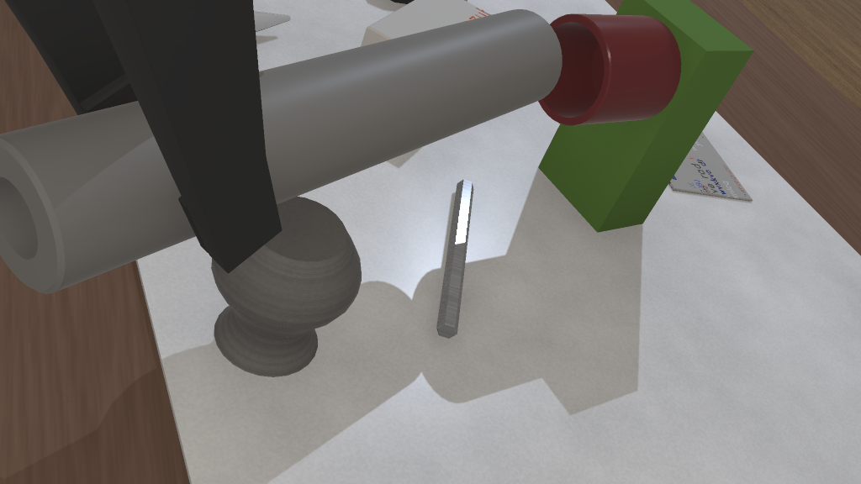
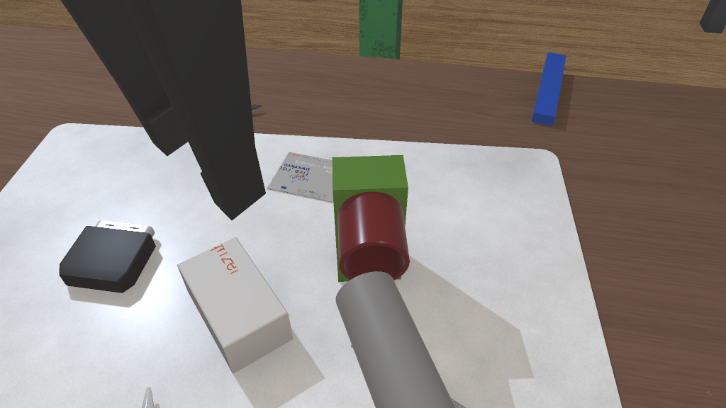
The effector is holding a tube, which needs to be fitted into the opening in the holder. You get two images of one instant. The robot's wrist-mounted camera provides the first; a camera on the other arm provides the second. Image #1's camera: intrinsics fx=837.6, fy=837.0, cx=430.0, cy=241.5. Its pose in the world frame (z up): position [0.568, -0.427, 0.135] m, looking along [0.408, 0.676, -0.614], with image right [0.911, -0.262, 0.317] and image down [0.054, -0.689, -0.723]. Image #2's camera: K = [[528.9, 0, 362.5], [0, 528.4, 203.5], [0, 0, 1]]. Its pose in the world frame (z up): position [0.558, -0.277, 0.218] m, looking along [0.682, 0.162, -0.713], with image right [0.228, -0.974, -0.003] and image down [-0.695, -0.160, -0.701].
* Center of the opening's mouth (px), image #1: x=568, y=70
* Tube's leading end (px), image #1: x=521, y=57
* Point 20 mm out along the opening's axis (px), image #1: x=514, y=72
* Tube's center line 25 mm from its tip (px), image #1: x=465, y=74
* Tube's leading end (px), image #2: x=365, y=291
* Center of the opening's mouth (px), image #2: x=374, y=264
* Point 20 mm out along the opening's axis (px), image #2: x=377, y=304
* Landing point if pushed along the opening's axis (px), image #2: x=363, y=263
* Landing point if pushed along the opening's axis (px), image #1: x=560, y=56
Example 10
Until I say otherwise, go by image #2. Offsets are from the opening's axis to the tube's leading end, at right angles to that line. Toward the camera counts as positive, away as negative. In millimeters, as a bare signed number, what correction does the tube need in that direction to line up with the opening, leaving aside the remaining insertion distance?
-1.6
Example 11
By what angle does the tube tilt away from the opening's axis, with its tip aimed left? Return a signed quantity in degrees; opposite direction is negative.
17
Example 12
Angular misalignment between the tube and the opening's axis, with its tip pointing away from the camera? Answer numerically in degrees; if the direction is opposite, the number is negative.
-1
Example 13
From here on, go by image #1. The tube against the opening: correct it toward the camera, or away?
toward the camera
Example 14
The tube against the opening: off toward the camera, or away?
away
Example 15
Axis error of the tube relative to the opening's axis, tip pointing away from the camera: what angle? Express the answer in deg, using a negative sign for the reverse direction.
14
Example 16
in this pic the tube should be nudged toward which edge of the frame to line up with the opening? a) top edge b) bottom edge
b
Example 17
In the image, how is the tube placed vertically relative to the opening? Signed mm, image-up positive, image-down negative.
+3.8 mm
